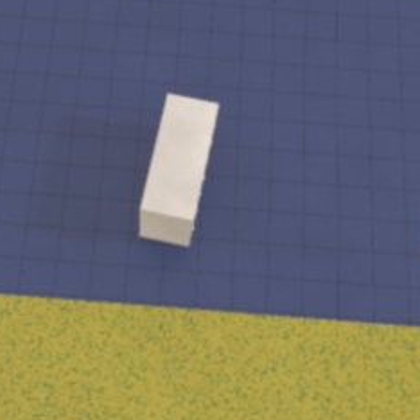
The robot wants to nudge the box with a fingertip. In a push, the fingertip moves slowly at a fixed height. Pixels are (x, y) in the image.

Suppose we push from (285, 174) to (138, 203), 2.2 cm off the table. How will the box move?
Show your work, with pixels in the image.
In the image, it goes mostly left.
The center of mass is at (178, 170).
The push's line passes below the center of mass.
Pushing left, below the center of mass, turns it clockwise.
Answer: It slides, and turns clockwise by about 45° (seen from above).
